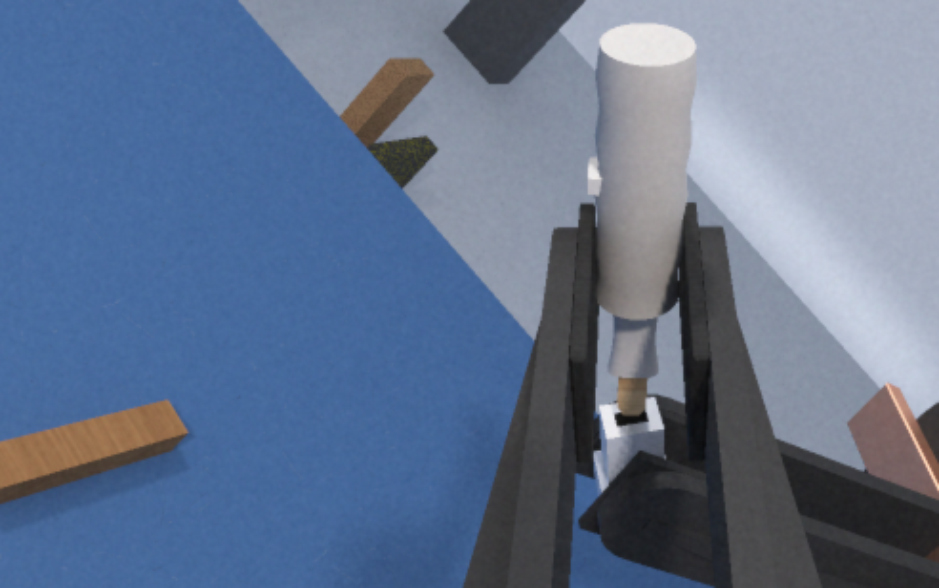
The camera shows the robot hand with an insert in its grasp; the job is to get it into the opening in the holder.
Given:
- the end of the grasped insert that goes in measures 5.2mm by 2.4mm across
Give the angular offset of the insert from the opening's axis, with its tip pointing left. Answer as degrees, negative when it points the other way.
2
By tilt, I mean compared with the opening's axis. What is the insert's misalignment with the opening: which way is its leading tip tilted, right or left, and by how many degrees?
Left, 2 degrees
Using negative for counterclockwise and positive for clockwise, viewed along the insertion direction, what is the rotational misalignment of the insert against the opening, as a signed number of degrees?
+12°
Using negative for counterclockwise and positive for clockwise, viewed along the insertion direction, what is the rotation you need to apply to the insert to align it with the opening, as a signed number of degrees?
-12°
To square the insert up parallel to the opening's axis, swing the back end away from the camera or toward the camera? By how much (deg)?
Toward, 1°
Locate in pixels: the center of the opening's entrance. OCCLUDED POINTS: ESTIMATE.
[631, 417]
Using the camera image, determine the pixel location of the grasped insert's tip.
[631, 413]
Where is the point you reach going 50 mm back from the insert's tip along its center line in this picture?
[641, 193]
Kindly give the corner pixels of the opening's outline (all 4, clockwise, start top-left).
[614, 413], [645, 408], [648, 421], [617, 426]
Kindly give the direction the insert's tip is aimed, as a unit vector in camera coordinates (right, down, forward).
[-0.05, 0.80, 0.60]
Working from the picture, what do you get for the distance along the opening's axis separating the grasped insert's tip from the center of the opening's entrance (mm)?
1.2 mm
